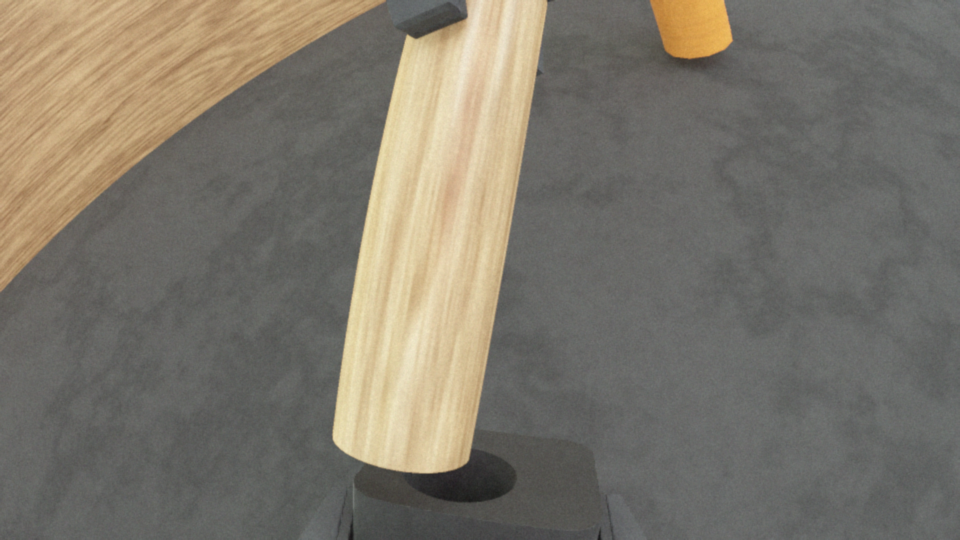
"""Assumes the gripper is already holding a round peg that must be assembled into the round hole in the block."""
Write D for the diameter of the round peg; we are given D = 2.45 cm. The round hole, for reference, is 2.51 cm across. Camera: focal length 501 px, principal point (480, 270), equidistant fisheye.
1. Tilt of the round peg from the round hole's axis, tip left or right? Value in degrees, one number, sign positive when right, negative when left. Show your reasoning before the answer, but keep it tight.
Tip at (401, 444)
50 mm back along its center line: (449, 164)
If it were straight, that would be at (423, 155)
The difference has a component of 25.0 px right
At about 5.95 px/mm, that's 25.0 / 5.95 = 4.2 mm
Its tail end leans asin(4.2 / 50) = 5° that way, so its tip points left
Answer: -5

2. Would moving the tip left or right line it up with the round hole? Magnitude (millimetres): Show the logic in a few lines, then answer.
Tip at (401, 444), round hole at (459, 471)
Gap along the axis ≈ 13.3 mm
Pushed straight in, it lands at (398, 505)
Its miss has a component of 58.1 px left
Scale that way ≈ 4.97 px/mm
Offset = 58.1 / 4.97 = 11.7 mm
Answer: 11.7 mm right

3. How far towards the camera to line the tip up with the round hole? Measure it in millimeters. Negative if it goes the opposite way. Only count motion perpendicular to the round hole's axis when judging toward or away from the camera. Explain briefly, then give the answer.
Tip at (401, 444), round hole at (459, 471)
Gap along the axis ≈ 13.3 mm
Pushed straight in, it lands at (398, 505)
Its miss has a component of 38.7 px towards the camera
Scale that way ≈ 2.5 px/mm
Offset = 38.7 / 2.5 = 15.5 mm
Answer: -15.5

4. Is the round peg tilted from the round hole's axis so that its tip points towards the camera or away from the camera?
Towards
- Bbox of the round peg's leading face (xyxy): [332, 421, 469, 472]
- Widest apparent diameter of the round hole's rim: 116 px
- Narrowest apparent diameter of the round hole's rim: 55 px
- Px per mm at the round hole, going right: 4.6
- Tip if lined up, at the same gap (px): (464, 416)
